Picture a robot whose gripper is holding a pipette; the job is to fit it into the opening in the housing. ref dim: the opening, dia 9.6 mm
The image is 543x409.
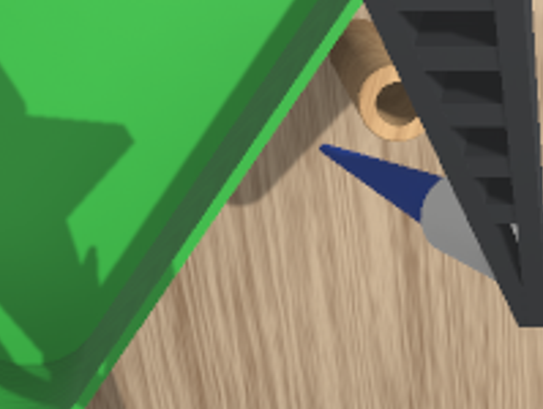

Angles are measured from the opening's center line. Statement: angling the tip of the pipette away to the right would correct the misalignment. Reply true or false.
true
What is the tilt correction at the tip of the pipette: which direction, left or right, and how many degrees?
Right, 20.4°
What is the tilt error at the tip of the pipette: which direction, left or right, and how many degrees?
Left, 20.4°
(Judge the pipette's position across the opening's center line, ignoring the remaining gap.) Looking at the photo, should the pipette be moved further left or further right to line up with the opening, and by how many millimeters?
Further right, 18 mm
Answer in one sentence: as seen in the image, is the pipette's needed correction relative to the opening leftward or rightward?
Its needed correction is rightward.
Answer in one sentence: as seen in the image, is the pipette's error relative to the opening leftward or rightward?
Its error is leftward.
